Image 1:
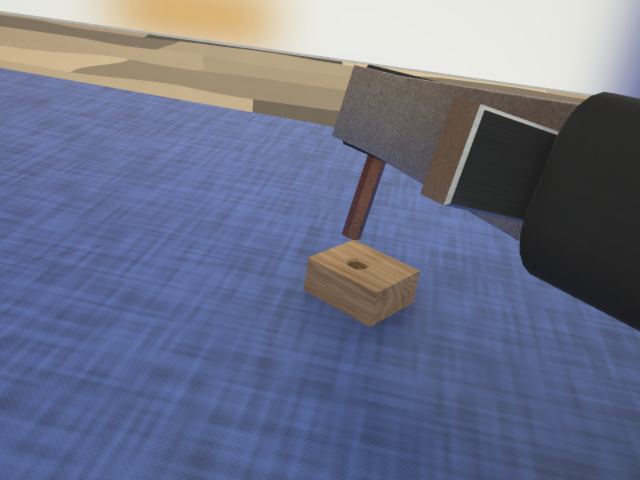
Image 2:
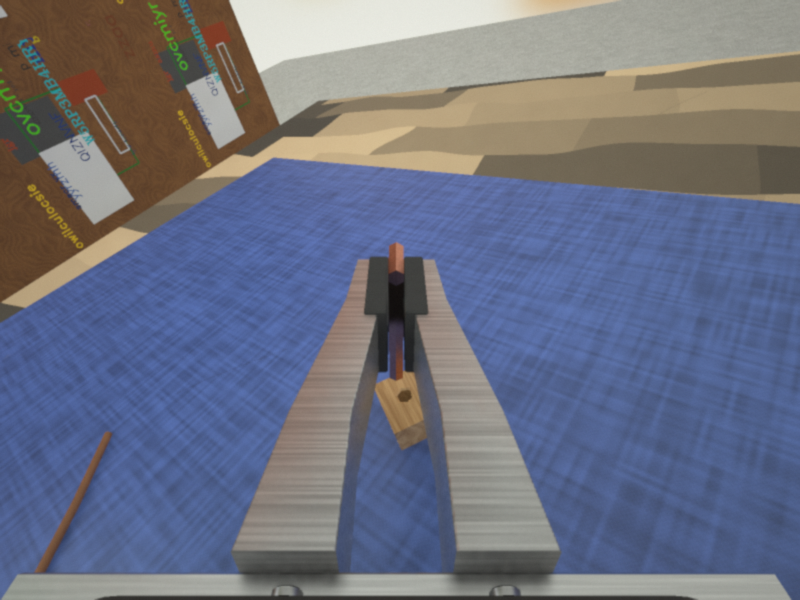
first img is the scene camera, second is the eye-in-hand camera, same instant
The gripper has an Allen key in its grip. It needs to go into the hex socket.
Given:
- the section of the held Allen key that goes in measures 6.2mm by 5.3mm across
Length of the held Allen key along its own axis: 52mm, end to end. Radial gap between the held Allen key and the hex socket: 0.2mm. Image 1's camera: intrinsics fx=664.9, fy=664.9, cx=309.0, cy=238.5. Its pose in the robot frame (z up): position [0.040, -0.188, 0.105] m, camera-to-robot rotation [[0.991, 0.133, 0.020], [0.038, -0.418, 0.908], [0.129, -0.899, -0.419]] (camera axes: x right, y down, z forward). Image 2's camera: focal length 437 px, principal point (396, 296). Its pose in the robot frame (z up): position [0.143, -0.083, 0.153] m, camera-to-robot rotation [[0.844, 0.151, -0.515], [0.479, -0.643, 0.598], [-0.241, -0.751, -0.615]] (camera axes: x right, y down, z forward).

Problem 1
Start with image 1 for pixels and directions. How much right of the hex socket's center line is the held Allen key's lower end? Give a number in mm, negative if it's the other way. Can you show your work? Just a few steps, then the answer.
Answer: Leading end at (350, 237), hex socket at (357, 263)
Gap along the axis ≈ 7.5 mm
Pushed straight in, it lands at (347, 258)
Its miss has a component of 11.5 px left
Scale that way ≈ 3.16 px/mm
Offset = 11.5 / 3.16 = 3.6 mm
Answer: -3.6

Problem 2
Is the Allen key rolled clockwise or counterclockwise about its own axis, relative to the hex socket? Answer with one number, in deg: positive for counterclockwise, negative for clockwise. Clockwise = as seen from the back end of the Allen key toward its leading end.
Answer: -20

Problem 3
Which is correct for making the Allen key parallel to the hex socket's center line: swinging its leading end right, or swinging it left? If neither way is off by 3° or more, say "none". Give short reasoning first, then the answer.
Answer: Leading end at (350, 237)
20 mm back along its center line: (370, 176)
If it were straight, that would be at (360, 177)
The difference has a component of 9.6 px right
At about 3.29 px/mm, that's 9.6 / 3.29 = 2.9 mm
Its back end leans asin(2.9 / 20) = 8° that way, so its leading end points left
Answer: right

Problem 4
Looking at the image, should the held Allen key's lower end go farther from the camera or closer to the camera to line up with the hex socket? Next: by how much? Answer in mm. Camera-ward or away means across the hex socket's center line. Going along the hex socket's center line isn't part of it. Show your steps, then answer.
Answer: Image 1: leading end at (350, 237), hex socket at (357, 263)
Image 2: leading end at (396, 376), hex socket at (404, 394)
Let g be the gap along the axis, d the offset away from image 1's camera, and s the offset to the right in image 1
s ≈ -3.7 mm
In image 1 it looks 7.8 mm out along the axis: 0.9 g + 0.44 d = 7.8
In image 2 it looks -0.5 mm across the axis (right is positive): 0.78 d + 0.63 s = -0.5
Solving: g = 7.5 mm, d = 2.3 mm
Answer: closer, 2.3 mm

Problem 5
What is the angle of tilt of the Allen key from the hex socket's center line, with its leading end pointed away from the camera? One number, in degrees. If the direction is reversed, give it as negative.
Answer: -12

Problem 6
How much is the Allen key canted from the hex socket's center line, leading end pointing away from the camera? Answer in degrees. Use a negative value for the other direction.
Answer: -12
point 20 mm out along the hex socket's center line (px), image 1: (368, 205)
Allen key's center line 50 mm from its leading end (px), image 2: (396, 270)
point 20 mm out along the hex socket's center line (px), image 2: (392, 362)
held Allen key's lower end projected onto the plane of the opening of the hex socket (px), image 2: (400, 387)
